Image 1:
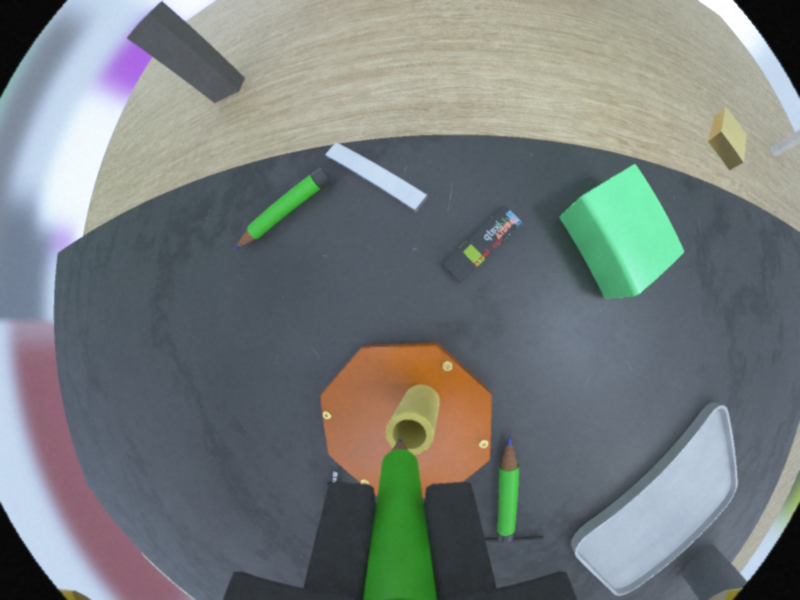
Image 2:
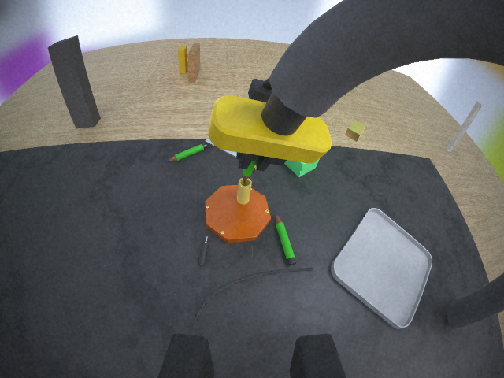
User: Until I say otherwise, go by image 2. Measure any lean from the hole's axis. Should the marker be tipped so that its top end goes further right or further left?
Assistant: left
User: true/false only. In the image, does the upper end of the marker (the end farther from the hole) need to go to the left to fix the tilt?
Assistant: true
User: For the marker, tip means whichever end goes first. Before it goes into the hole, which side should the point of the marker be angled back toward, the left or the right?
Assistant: It should be angled back toward the right.
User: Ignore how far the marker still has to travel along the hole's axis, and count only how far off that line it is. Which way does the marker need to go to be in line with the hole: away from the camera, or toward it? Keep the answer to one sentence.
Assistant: It needs to go away from the camera.
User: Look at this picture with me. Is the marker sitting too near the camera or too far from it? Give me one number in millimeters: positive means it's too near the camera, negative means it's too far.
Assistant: +3.6 mm
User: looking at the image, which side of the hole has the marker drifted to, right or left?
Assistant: left
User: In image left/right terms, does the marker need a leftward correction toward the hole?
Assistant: No
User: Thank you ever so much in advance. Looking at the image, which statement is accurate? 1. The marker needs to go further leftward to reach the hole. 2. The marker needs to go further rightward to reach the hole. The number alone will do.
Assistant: 2
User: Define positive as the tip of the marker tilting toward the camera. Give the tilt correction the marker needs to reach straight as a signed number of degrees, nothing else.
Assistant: -5
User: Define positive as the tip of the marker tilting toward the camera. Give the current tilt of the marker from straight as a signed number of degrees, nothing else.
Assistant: 5
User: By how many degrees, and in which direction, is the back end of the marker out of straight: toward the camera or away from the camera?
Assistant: 5°, away from the camera
